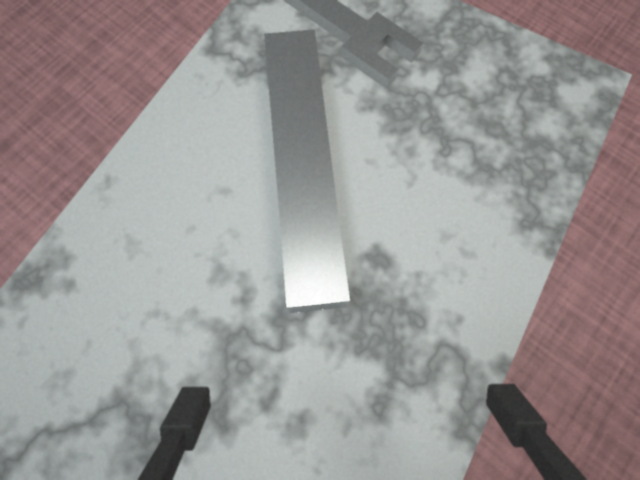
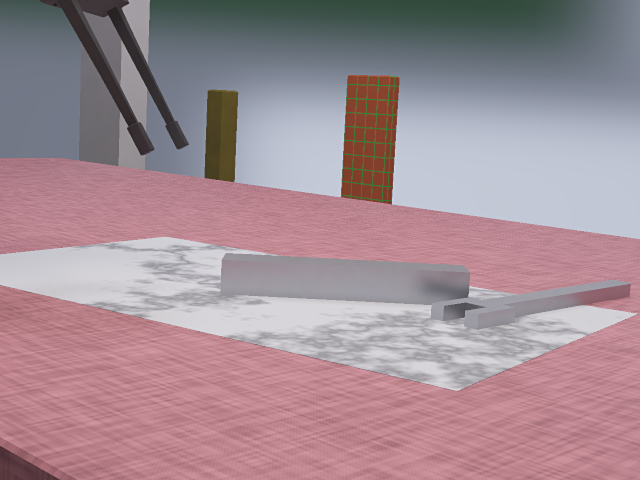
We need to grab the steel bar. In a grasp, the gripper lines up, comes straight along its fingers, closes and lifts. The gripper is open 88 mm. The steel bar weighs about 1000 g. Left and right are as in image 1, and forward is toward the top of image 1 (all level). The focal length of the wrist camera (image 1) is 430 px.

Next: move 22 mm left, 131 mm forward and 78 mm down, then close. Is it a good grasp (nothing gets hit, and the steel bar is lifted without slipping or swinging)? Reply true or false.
true
